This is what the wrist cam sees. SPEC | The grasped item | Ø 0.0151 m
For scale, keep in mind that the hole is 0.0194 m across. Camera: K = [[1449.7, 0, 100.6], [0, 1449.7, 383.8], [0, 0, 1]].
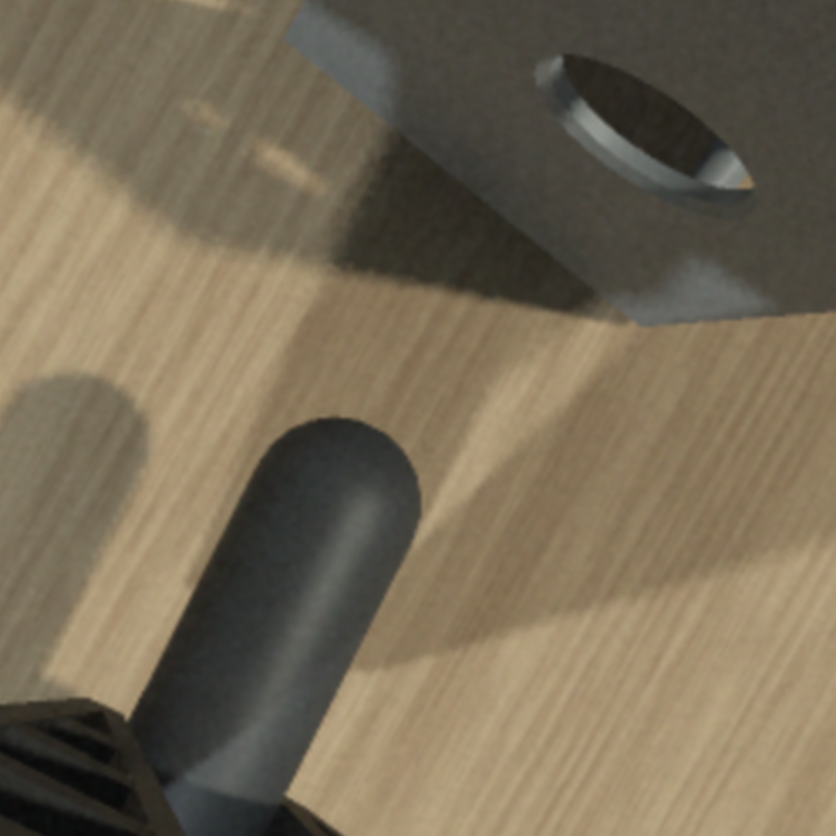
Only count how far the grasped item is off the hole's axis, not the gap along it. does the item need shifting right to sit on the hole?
yes

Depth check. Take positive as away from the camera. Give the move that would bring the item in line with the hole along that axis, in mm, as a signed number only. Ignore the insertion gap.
-7.2

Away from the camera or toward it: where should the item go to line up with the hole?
Toward it

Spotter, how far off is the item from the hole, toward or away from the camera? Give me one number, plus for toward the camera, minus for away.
-7.2 mm

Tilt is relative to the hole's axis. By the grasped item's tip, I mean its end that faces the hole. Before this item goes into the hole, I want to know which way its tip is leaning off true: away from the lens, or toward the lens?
Toward the lens

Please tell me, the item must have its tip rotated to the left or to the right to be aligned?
To the right.
